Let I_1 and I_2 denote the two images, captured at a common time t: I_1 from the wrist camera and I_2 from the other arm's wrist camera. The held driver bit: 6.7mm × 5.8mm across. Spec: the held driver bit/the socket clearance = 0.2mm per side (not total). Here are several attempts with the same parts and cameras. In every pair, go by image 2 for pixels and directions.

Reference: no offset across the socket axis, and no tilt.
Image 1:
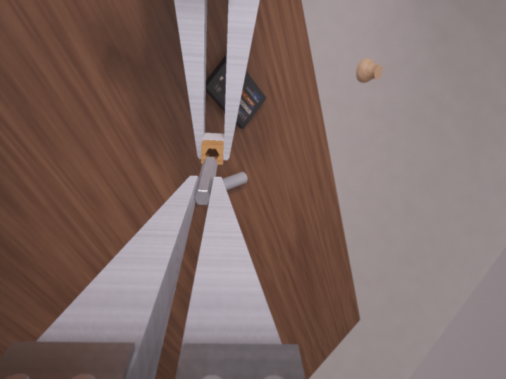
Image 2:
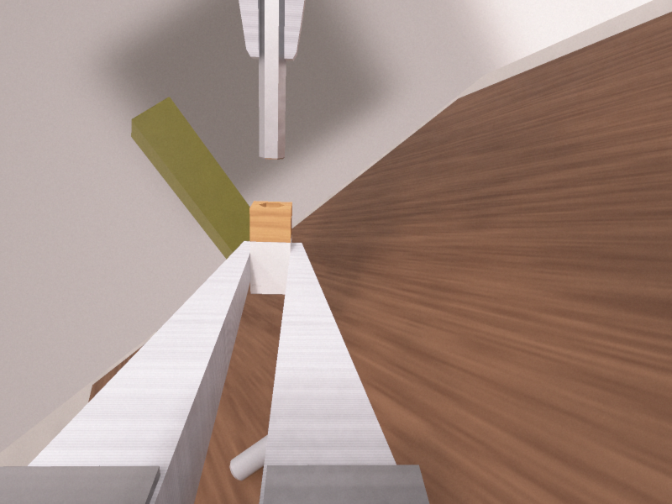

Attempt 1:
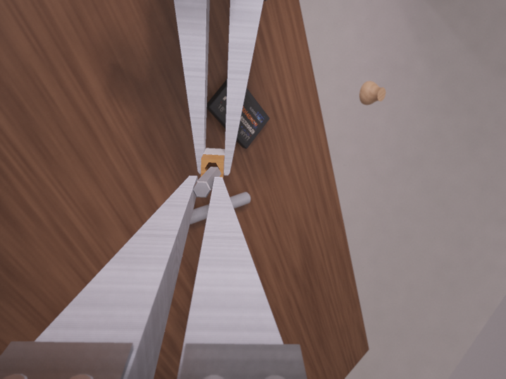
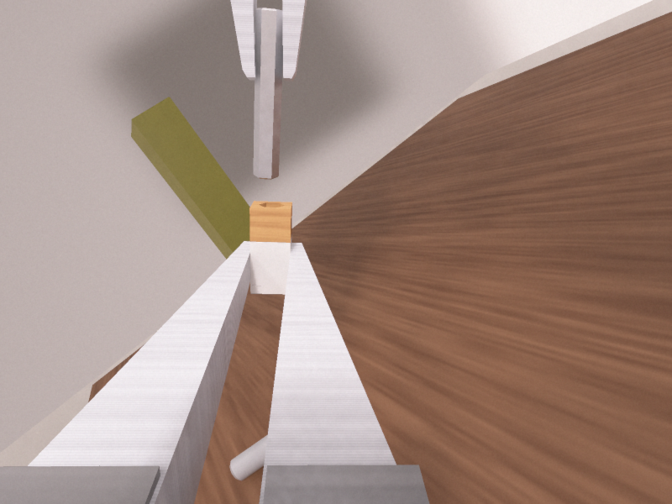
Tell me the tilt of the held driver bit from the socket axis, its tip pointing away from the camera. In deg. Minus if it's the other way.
7.4

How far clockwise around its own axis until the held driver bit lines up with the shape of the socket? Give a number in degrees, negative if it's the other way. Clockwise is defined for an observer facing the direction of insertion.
0.0

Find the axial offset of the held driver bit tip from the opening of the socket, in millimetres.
8

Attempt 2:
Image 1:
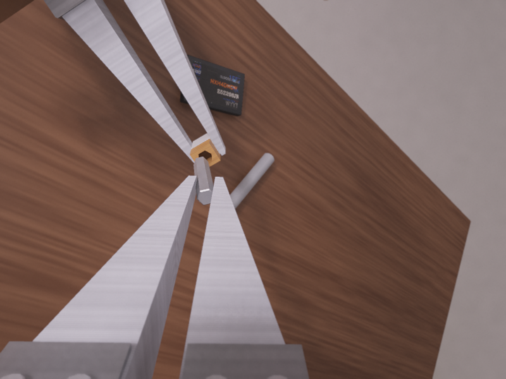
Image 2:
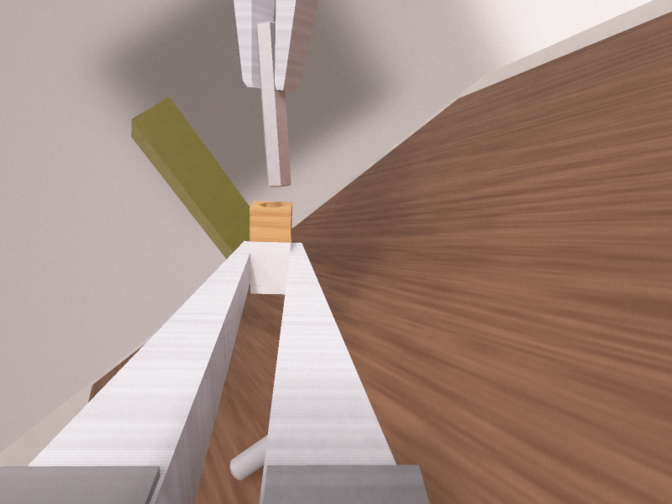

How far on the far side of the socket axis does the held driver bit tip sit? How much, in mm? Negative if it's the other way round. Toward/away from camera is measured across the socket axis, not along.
0

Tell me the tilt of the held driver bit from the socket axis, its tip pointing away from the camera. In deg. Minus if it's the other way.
-2.7

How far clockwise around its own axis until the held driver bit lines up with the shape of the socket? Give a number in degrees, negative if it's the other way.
-20.0

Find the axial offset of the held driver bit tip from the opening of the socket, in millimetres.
5

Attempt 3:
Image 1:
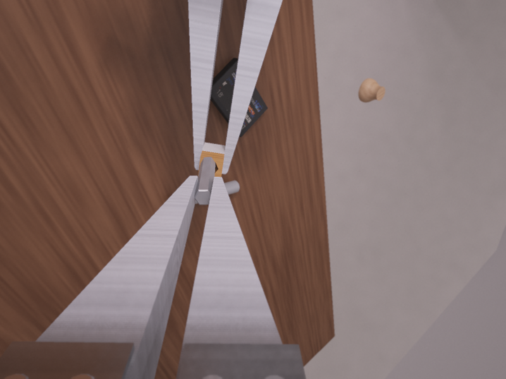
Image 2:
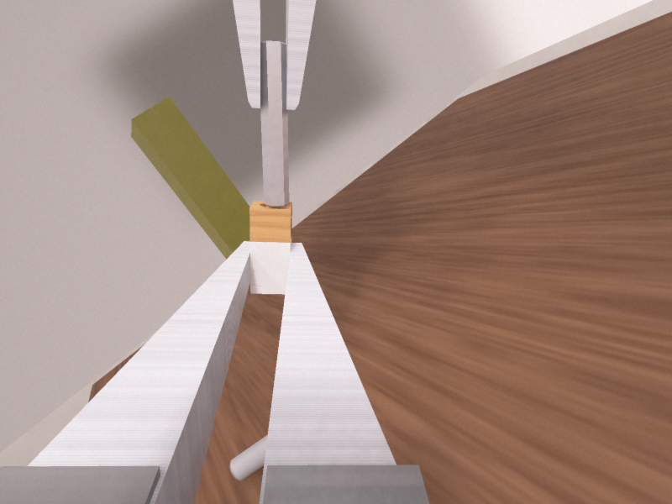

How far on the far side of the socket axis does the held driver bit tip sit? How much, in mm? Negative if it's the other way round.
-3

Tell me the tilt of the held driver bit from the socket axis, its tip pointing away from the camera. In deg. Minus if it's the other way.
0.5

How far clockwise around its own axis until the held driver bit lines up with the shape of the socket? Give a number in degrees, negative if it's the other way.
9.9

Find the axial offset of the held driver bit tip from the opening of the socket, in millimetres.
1

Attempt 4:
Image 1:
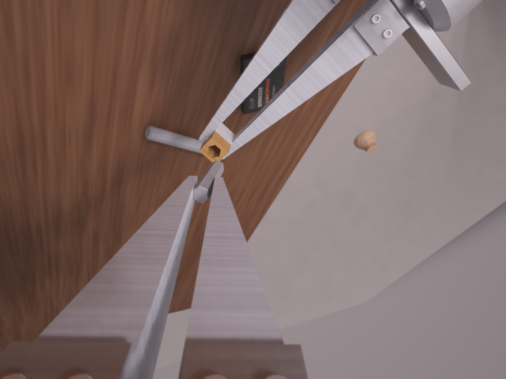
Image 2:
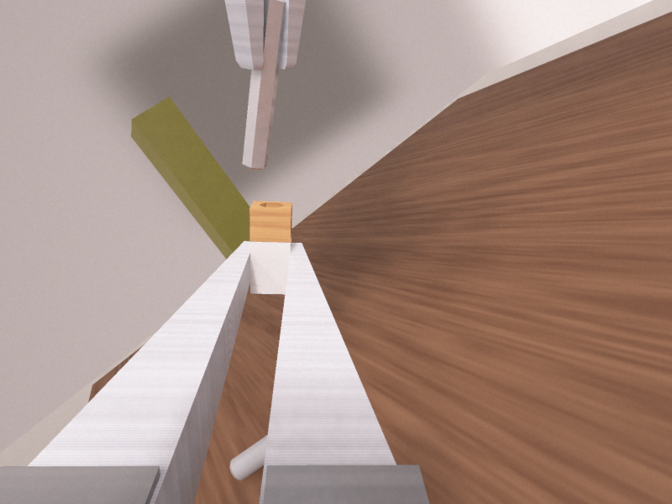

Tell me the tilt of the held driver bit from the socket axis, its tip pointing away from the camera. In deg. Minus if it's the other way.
9.5

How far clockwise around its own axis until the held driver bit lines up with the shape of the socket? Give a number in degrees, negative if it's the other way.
20.4

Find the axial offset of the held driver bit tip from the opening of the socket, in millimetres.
10

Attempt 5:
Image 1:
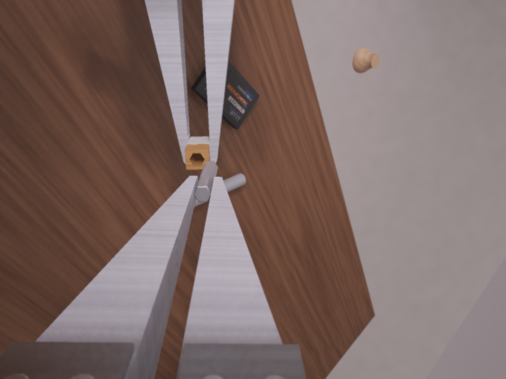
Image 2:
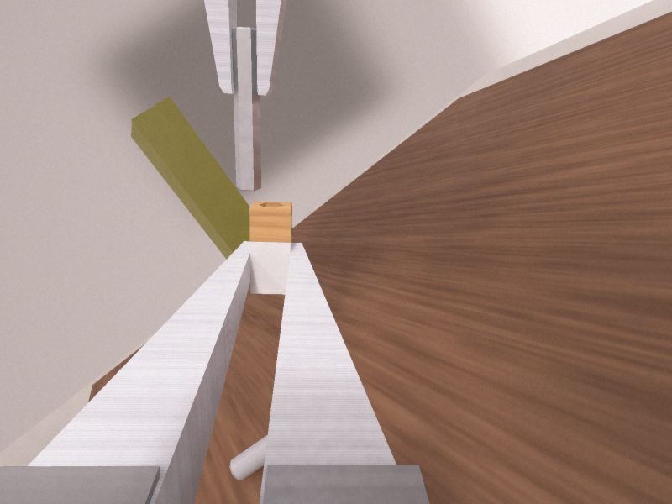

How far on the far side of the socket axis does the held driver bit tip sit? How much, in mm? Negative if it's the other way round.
3

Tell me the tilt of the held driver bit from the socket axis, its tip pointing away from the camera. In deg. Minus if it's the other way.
5.1

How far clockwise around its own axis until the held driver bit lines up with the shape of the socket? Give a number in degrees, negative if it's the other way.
0.1

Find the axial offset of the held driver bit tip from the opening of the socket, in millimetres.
4
